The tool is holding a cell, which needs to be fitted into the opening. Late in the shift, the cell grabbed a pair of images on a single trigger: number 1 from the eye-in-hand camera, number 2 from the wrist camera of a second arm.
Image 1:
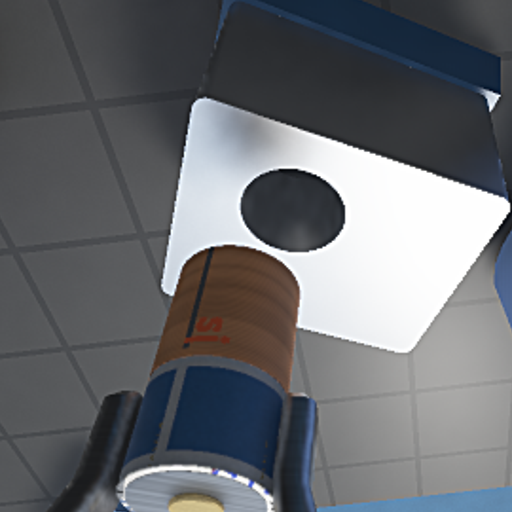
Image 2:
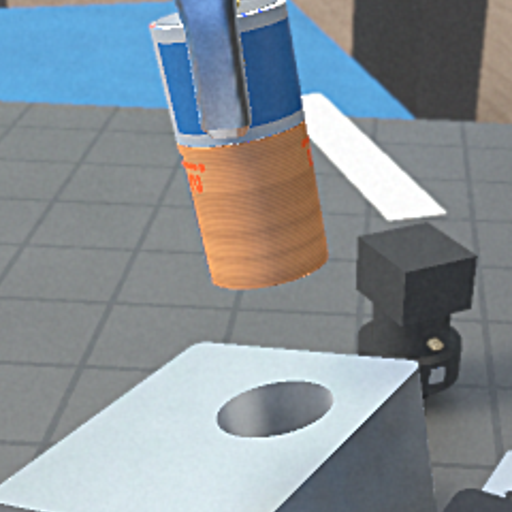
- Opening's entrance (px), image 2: [274, 408]
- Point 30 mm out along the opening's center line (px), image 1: [280, 300]
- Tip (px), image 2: [269, 267]
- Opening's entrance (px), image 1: [293, 213]
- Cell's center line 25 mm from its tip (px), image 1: [221, 381]
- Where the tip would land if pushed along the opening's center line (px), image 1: [258, 203]
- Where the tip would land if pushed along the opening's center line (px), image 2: [294, 389]
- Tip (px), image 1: [240, 288]

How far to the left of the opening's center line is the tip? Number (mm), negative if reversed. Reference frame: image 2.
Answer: -5
